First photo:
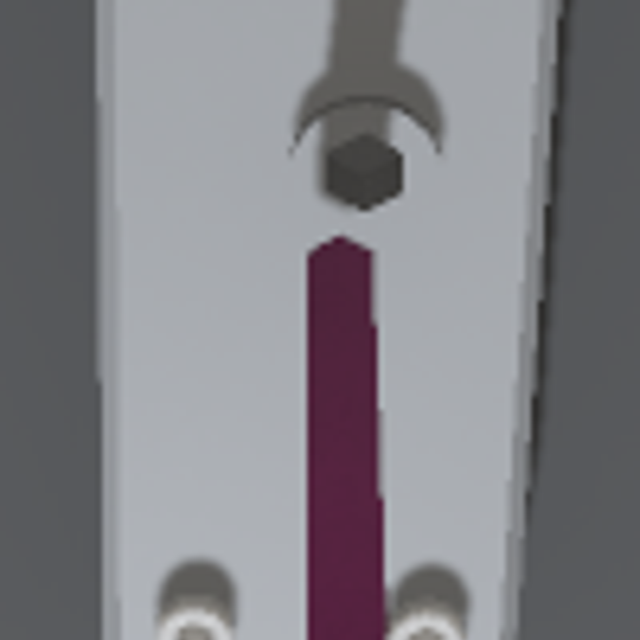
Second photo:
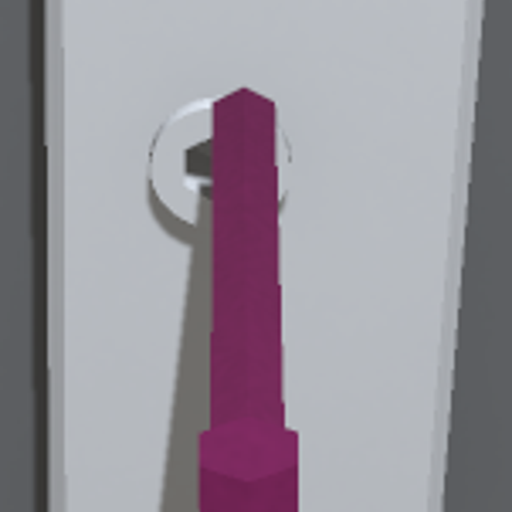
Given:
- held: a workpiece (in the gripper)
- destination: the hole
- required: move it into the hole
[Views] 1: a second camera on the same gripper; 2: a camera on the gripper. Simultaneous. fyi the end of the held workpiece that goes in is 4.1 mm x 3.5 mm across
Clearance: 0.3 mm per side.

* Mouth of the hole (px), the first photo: (365, 173)
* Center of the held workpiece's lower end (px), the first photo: (340, 266)
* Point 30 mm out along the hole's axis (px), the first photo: (374, 441)
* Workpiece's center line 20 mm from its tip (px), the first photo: (344, 444)
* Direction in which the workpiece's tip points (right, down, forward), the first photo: [0.00, -0.54, 0.84]
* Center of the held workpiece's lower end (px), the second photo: (243, 116)
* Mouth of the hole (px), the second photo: (220, 168)
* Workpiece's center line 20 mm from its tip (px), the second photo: (246, 307)
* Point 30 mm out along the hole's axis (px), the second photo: (220, 471)
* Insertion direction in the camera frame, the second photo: [0.00, -0.59, 0.81]
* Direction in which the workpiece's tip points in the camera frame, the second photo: [0.00, -0.59, 0.81]
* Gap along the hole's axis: 2.1 mm
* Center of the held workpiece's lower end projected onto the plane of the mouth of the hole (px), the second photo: (243, 98)
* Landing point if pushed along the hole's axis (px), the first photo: (340, 249)

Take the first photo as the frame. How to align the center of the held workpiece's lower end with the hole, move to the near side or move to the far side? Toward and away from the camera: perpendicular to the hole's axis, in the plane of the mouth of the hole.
Near side

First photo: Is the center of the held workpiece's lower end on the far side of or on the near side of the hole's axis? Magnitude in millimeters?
Far side, 4.5 mm

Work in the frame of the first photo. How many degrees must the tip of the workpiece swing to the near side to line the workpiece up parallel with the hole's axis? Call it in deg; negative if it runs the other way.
0

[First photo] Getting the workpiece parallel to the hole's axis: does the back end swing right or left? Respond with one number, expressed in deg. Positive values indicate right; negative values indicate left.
0

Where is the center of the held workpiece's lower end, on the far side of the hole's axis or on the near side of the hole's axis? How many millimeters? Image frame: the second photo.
Near side, 4.6 mm

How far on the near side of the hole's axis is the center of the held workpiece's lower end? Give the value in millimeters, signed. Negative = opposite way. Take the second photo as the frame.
4.6

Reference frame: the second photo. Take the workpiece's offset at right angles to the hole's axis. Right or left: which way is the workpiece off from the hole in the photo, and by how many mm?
Right, 1.4 mm

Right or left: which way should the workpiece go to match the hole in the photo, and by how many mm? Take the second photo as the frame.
Left, 1.4 mm
